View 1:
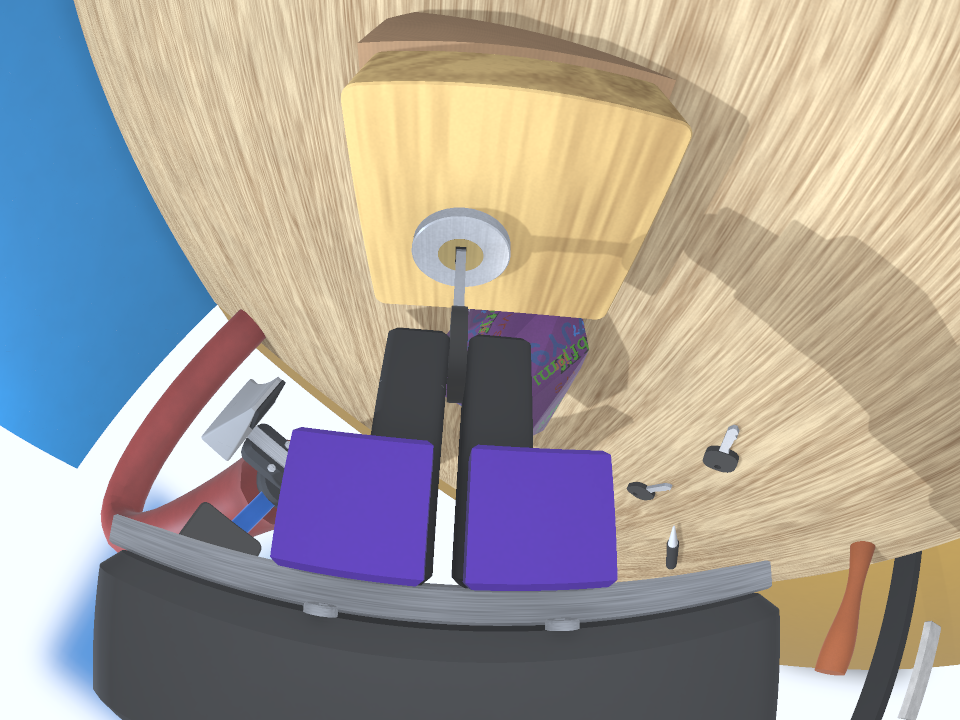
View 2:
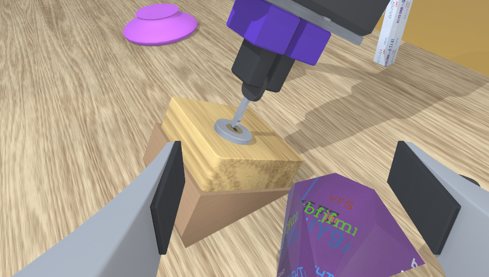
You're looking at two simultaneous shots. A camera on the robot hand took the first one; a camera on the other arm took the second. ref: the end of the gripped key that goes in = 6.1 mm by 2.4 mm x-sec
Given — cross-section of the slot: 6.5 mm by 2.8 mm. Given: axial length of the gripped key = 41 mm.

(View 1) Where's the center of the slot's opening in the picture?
(460, 255)
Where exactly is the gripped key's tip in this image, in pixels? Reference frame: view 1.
(461, 251)
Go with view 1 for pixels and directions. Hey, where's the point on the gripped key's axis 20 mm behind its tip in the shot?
(458, 312)
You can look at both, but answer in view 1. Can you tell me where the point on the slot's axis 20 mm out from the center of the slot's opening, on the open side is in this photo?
(454, 315)
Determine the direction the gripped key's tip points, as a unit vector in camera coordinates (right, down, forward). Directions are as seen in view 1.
[0.00, -0.86, 0.51]
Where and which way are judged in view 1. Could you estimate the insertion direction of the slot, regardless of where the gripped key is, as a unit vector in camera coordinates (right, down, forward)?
[0.04, -0.86, 0.51]
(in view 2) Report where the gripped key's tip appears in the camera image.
(233, 127)
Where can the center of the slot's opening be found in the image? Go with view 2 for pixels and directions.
(234, 128)
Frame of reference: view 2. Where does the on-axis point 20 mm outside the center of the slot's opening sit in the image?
(246, 102)
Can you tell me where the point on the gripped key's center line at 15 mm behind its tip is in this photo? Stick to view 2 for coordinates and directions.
(243, 107)
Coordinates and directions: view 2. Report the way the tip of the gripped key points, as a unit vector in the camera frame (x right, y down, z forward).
[-0.43, 0.83, 0.36]
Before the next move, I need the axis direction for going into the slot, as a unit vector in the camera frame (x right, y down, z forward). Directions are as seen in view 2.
[-0.40, 0.83, 0.39]
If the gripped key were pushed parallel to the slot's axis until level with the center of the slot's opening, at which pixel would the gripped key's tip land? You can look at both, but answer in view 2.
(233, 127)
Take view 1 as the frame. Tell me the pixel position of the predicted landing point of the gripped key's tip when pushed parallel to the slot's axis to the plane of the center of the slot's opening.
(461, 251)
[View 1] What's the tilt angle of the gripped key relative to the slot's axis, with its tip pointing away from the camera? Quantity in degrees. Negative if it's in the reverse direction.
0
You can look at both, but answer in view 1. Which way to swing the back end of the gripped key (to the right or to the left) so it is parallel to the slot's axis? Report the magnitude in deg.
Left, 2 degrees
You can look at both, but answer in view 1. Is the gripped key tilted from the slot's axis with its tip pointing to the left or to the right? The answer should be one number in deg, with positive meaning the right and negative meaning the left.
-2
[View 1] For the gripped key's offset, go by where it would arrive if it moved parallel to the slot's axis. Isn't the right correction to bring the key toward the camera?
No
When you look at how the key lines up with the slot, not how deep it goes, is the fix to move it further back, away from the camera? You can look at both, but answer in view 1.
Yes
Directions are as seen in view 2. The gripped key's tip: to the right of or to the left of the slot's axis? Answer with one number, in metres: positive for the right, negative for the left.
-0.001
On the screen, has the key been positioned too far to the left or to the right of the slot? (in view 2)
It has been positioned too far to the left.
